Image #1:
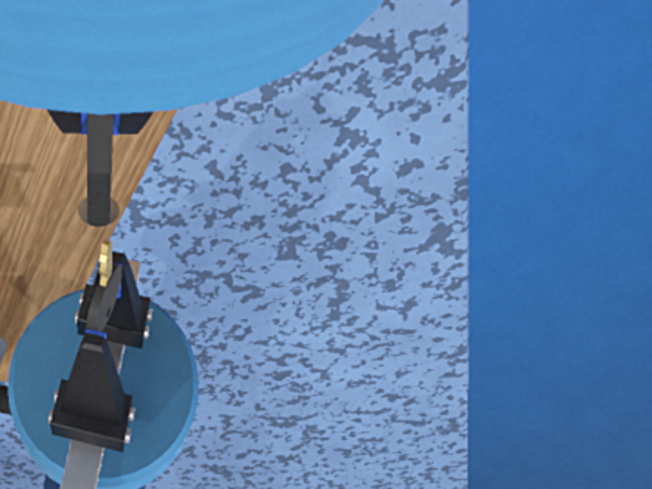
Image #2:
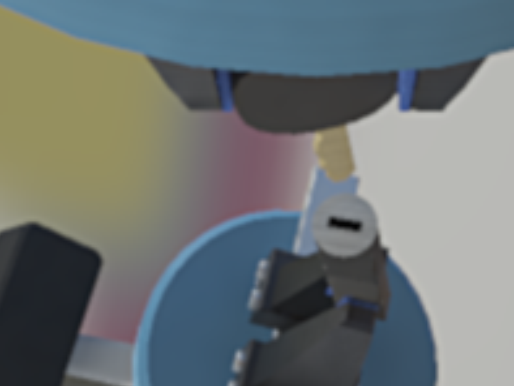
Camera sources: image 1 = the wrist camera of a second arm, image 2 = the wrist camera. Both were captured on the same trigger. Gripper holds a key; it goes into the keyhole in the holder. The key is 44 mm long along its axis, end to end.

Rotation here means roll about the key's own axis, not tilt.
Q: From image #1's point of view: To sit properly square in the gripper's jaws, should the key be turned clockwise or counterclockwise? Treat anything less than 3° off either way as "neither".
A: Counterclockwise
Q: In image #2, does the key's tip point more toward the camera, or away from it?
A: Away
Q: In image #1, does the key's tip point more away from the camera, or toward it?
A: Toward
